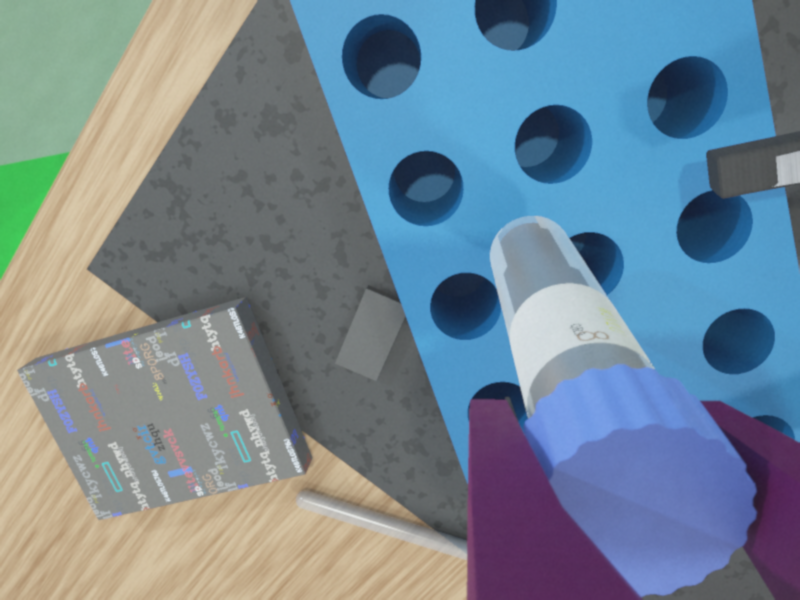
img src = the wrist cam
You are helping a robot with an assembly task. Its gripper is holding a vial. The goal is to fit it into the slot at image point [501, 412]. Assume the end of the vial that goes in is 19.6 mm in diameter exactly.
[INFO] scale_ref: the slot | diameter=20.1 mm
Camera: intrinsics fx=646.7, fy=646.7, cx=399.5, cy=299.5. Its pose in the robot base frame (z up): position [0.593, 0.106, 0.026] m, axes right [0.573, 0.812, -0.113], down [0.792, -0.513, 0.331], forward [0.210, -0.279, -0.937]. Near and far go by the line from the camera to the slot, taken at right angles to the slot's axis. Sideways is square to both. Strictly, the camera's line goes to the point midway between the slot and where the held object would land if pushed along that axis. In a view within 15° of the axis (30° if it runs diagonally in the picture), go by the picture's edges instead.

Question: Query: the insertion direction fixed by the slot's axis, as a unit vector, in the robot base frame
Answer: [-0.02, -0.09, -1.00]
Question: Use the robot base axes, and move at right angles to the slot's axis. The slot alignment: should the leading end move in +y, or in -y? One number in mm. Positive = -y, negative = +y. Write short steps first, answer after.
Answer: Move right ≈ -22.5 mm, along [0.21, 0.97, -0.09]
Move away from the camera ≈ 47.4 mm, along [0.98, -0.21, -0.01]
y: -22.5 × 0.97 + 47.4 × -0.21 = -31.8 mm
So: 31.8
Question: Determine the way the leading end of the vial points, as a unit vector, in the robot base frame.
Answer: [-0.08, -0.02, -1.00]
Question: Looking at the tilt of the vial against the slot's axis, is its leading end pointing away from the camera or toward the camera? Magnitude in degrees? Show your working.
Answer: If it were straight, the vial would be seen about 17° from end-on
It's seen about 20° from end-on
Its rear end leans 20 - 17 = 3° away from the camera, so its leading end points toward the camera
So: 3° toward
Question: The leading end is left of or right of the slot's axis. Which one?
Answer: Right
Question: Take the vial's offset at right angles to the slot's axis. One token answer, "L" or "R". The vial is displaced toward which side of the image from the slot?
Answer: R
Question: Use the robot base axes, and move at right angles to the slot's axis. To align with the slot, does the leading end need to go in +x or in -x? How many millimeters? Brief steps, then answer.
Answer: Move right ≈ -22.5 mm, along [0.21, 0.97, -0.09]
Move away from the camera ≈ 47.4 mm, along [0.98, -0.21, -0.01]
x: -22.5 × 0.21 + 47.4 × 0.98 = 41.7 mm
So: 41.7 mm +x
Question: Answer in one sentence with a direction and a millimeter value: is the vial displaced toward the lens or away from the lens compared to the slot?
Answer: It is displaced 47.4 mm toward the lens.
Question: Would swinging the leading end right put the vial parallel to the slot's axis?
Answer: No
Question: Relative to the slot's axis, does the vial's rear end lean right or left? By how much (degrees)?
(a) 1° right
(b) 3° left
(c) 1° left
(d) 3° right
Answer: b
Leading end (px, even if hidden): (529, 253)
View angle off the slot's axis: 28°
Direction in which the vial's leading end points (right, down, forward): [0.05, -0.38, 0.92]
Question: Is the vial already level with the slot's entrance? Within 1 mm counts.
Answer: No
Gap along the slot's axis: 16.8 mm
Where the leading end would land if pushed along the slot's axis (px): (519, 238)
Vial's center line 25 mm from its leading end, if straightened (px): (549, 281)
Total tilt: 5°
